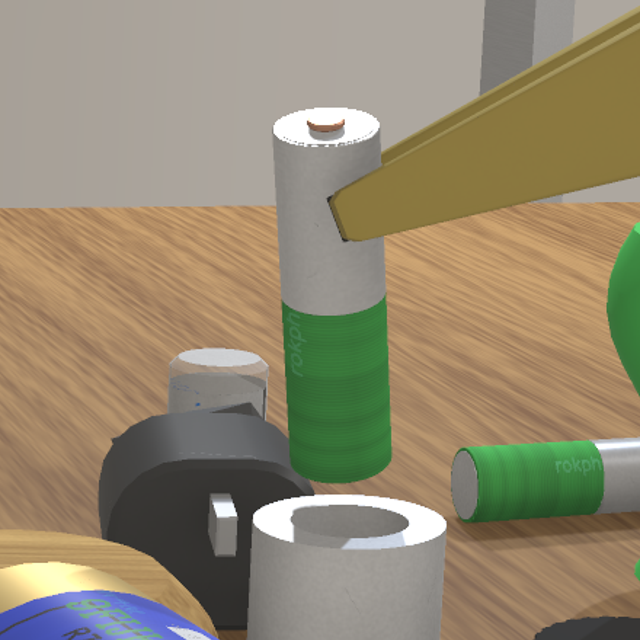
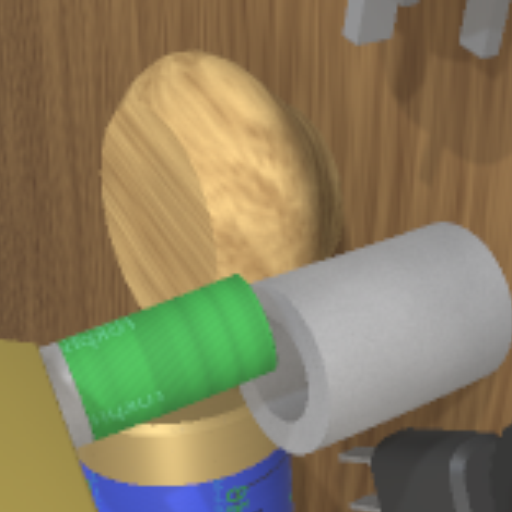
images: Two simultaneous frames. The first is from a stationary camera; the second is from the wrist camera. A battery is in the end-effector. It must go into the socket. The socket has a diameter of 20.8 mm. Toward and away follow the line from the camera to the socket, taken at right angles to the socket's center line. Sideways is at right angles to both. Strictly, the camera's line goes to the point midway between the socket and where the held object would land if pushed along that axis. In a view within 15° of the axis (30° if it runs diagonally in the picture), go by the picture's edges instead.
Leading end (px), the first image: (341, 459)
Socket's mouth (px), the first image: (350, 520)
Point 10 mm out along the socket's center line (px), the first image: (353, 465)
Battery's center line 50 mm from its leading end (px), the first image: (329, 206)
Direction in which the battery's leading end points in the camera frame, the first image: [-0.01, 0.92, 0.38]
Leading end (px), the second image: (255, 321)
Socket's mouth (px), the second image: (276, 369)
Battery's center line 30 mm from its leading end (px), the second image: (94, 384)
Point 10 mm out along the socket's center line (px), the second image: (230, 385)
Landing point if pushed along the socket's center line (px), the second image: (289, 310)
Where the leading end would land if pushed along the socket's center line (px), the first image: (339, 497)
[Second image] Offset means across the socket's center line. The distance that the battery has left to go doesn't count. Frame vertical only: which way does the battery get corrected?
Toward the bottom
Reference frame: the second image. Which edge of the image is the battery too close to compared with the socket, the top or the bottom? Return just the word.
top
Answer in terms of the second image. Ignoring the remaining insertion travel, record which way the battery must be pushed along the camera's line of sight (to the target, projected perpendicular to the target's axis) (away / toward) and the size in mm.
Away, 11.5 mm
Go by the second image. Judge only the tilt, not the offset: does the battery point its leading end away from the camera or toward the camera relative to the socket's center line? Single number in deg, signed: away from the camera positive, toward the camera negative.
-15
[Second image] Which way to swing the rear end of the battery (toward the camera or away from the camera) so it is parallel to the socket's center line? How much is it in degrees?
Toward, 15 degrees
